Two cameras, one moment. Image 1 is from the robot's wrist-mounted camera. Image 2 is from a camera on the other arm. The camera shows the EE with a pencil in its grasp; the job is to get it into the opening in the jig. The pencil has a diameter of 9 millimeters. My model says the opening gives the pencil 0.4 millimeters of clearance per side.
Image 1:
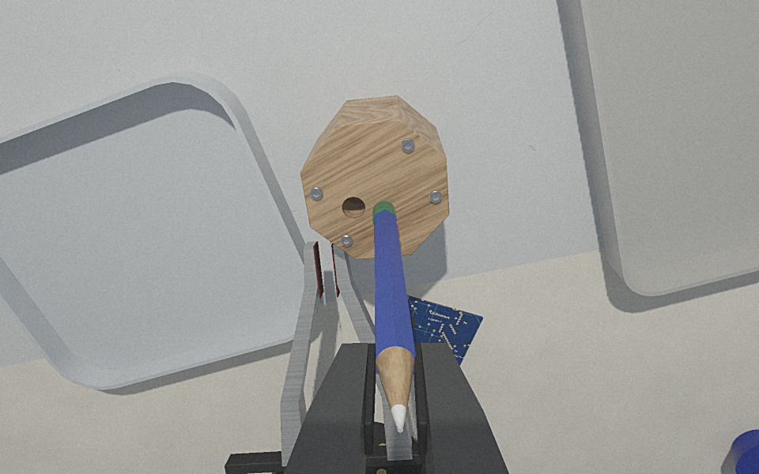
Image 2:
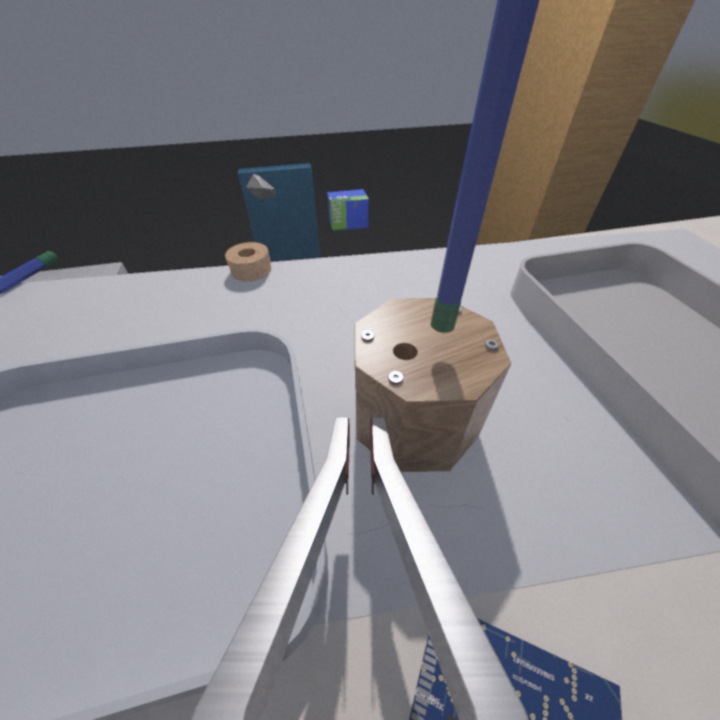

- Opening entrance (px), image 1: (353, 207)
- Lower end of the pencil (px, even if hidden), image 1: (383, 211)
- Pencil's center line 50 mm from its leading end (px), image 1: (387, 259)
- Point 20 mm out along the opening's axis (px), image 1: (350, 228)
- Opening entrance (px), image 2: (405, 351)
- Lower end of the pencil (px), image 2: (442, 327)
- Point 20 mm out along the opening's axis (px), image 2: (410, 310)
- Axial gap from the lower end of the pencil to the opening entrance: 10 mm
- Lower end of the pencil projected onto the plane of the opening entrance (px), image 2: (437, 347)
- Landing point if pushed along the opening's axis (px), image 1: (384, 201)
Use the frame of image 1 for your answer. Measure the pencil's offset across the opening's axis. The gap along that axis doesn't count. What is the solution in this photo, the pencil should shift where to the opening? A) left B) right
A
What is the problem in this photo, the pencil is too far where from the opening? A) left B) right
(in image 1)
B
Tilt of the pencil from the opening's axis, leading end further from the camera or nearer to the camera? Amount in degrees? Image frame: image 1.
Further, 6.0°
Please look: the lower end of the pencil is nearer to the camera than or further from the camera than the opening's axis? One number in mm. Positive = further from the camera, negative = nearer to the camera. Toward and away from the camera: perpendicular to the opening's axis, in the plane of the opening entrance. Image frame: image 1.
-4
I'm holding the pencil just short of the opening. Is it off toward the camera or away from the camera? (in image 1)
It's off toward the camera.
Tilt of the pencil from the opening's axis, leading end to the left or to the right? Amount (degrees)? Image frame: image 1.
Left, 1.3°
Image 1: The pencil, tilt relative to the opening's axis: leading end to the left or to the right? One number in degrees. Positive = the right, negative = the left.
-1.3
